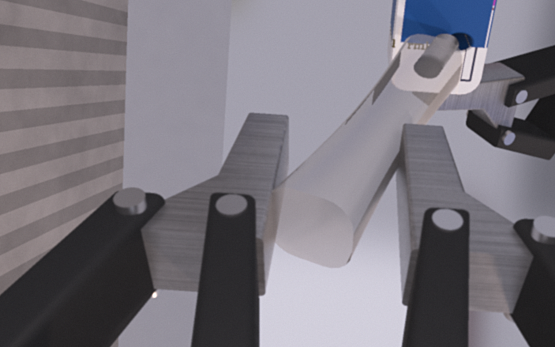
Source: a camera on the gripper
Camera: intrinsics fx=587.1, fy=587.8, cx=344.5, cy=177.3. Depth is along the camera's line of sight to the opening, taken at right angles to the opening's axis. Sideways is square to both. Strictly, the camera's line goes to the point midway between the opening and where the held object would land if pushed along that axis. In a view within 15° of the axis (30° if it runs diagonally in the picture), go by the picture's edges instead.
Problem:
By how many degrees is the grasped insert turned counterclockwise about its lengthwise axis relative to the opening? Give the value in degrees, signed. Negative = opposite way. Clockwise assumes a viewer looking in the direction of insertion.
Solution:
0

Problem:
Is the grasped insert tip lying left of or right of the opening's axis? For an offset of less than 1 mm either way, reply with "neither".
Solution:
left

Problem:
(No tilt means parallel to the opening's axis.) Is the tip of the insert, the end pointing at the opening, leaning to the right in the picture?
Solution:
Yes

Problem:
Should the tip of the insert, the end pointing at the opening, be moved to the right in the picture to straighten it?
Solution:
No

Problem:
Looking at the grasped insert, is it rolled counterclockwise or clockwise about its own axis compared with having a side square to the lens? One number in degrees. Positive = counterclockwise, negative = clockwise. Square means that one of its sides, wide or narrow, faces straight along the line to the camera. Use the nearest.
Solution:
+26

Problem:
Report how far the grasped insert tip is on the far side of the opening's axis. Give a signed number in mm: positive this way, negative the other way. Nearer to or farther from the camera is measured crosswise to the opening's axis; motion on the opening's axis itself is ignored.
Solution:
-2

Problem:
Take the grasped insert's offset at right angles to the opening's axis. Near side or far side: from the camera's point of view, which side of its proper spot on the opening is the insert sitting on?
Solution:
Near side

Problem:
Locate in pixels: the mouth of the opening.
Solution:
(459, 42)

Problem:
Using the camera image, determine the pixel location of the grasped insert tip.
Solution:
(446, 42)

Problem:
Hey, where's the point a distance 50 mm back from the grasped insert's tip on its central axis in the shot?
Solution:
(380, 132)

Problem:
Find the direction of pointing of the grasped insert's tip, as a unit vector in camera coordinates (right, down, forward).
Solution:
[0.40, -0.54, 0.74]

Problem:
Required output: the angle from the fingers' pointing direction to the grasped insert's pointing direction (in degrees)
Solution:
22°

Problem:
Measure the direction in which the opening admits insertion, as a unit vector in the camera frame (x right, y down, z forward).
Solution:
[0.03, -0.55, 0.84]

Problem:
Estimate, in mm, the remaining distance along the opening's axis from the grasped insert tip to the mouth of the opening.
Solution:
1 mm

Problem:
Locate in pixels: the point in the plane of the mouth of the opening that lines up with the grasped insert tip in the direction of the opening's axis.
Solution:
(446, 40)
